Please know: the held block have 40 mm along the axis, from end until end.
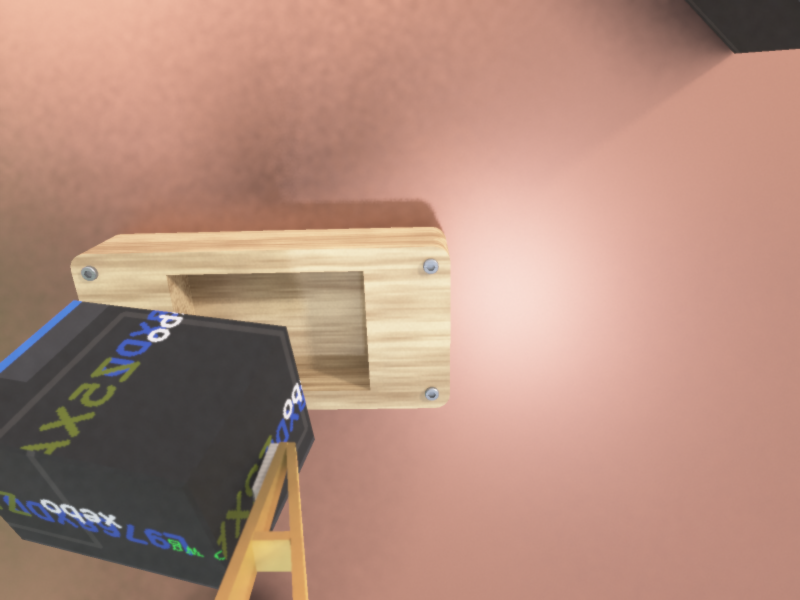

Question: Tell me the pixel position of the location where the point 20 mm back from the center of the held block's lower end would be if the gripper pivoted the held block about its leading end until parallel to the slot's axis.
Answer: [166, 417]
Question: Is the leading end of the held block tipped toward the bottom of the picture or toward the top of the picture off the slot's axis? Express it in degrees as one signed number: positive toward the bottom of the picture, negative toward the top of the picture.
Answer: -15.6
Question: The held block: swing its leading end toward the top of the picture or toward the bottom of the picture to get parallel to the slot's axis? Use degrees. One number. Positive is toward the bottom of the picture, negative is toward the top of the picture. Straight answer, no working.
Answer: 15.6
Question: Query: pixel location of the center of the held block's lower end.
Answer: [200, 370]
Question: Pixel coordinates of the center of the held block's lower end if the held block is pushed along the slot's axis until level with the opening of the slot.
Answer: [233, 325]
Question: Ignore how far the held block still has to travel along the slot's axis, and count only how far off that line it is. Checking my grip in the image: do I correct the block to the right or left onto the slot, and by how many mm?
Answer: Right, 11.2 mm
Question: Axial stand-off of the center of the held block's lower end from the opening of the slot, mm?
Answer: 26.7 mm
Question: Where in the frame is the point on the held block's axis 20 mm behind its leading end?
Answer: [151, 434]
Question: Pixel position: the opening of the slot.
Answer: [272, 334]
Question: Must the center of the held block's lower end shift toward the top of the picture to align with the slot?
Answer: no
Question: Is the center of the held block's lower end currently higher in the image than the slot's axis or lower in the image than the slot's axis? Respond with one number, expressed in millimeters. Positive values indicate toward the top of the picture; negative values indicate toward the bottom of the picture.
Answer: 3.1
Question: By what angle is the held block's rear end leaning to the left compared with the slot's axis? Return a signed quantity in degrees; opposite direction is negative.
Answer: 13.2
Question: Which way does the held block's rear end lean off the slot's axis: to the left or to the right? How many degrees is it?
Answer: 13.2° left
